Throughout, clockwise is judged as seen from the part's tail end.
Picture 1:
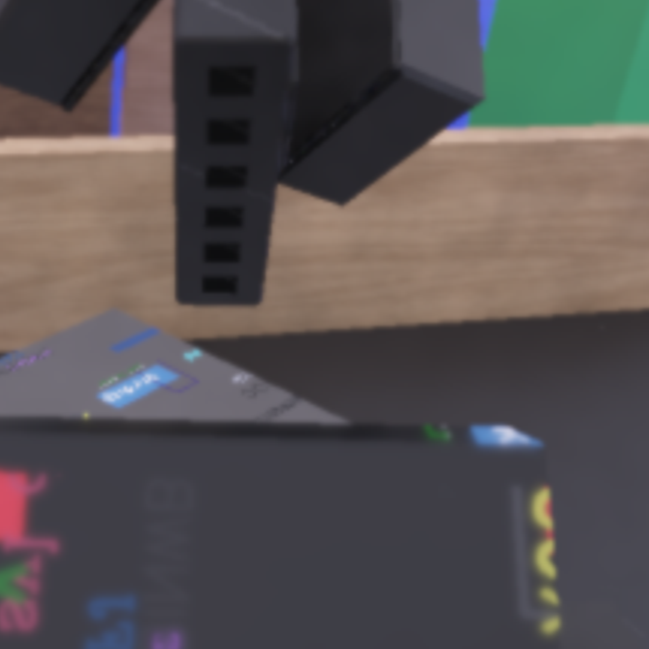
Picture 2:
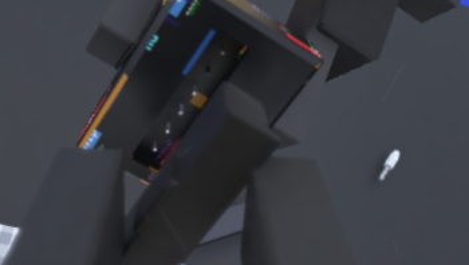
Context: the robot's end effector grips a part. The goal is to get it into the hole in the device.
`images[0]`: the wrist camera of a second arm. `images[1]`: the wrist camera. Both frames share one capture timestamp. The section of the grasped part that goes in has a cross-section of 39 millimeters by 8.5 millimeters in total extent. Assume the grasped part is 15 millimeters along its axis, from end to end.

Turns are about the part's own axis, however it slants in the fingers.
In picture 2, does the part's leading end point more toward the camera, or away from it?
Away
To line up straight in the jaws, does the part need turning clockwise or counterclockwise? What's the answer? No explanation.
Counterclockwise
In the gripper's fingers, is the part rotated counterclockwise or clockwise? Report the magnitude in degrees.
Clockwise, 30°
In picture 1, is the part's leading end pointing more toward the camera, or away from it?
Toward
